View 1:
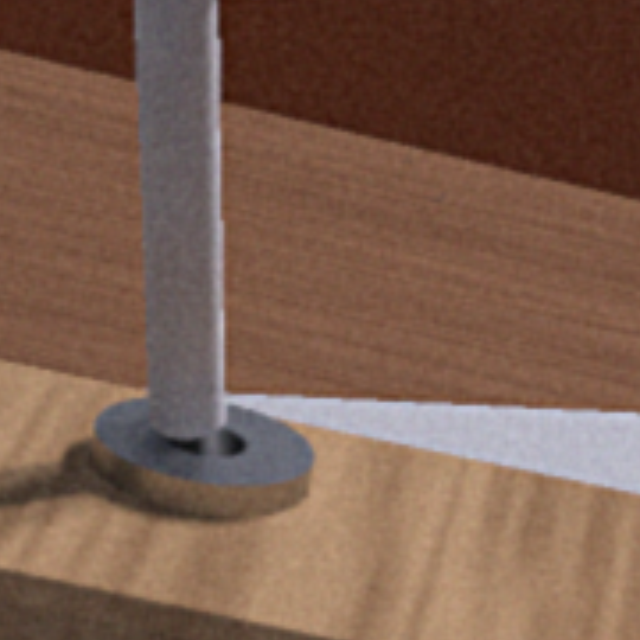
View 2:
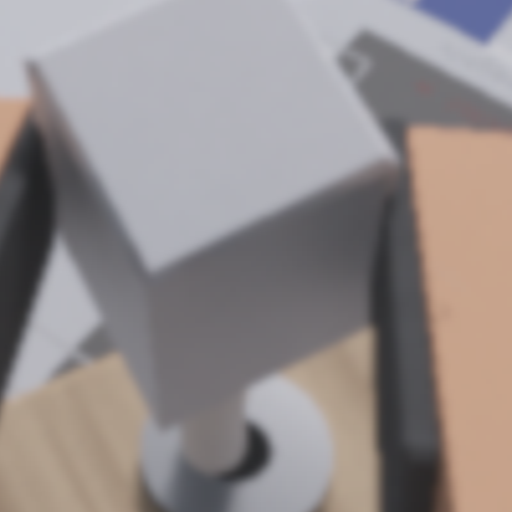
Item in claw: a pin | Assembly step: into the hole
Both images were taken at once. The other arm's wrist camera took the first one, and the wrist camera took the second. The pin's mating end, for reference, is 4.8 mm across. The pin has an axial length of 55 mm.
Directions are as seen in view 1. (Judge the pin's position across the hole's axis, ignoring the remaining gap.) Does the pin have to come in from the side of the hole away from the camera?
Yes
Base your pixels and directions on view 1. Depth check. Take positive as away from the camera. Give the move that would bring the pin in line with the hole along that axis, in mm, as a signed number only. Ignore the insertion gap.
-1
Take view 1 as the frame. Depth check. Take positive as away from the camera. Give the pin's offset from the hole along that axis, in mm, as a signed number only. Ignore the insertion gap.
+1
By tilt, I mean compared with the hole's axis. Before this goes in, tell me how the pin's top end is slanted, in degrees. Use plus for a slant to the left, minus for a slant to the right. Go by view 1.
+9°
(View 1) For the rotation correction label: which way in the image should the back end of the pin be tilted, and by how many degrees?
Right, 9°
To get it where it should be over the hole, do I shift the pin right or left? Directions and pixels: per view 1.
right
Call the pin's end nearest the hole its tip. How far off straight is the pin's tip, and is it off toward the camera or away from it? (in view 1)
10°, away from the camera
